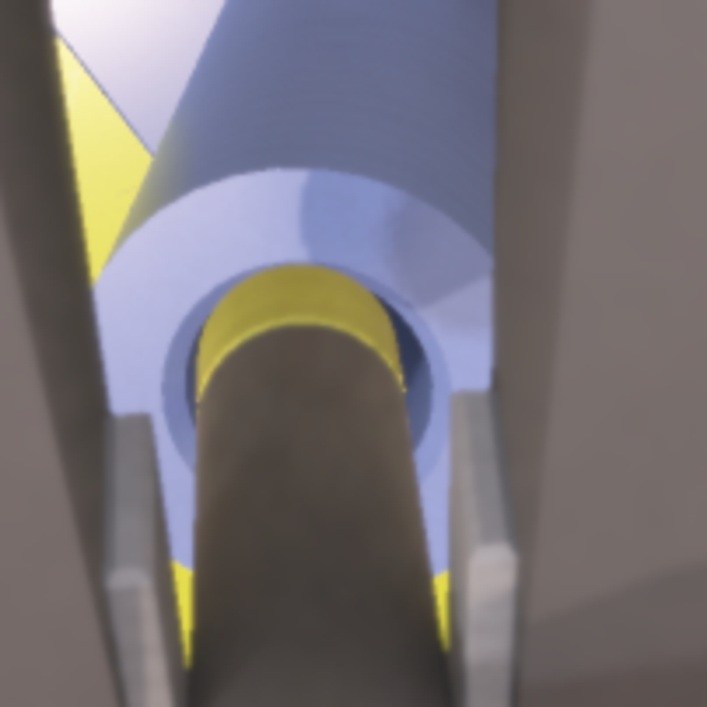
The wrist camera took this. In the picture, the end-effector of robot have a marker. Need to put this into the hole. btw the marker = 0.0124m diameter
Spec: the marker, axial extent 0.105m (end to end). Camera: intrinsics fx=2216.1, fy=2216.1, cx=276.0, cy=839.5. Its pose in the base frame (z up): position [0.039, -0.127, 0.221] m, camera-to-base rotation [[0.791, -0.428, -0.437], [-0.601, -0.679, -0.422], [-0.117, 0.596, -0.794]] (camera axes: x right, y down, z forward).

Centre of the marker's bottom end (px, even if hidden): [297, 354]
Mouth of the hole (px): [306, 400]
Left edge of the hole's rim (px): [184, 369]
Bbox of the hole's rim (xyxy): [181, 281, 431, 512]
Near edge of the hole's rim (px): [335, 285]
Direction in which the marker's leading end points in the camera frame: [-0.02, -0.57, 0.82]
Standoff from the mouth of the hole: 13.4 mm
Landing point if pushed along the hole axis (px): [319, 270]
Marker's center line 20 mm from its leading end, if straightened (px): [258, 506]

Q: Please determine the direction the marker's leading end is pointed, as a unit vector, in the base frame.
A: [-0.13, 0.05, -0.99]

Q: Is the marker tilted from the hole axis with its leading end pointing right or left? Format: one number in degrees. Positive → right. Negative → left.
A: -7

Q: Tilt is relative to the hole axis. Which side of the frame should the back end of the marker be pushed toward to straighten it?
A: Left

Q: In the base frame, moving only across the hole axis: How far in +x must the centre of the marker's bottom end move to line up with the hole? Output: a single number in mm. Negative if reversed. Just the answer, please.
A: -6.5

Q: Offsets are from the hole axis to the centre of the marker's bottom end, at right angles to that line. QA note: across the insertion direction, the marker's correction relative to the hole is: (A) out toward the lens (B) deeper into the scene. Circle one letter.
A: B

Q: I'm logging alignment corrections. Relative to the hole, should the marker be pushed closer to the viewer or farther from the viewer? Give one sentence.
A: It should be pushed farther from the viewer.

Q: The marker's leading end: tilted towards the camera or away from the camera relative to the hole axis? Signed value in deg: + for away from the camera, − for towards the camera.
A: 4

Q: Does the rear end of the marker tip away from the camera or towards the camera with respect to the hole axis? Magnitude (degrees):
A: Towards, 4°

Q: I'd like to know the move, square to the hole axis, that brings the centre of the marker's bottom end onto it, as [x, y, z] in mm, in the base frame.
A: [-6.5, -7.2, 0.0]

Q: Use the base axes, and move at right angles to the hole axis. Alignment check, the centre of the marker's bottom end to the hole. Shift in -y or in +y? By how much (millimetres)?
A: -y, 7.2 mm

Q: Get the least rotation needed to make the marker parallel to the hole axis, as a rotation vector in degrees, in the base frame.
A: [-3, -7, 0]
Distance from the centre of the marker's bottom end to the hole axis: 9.7 mm
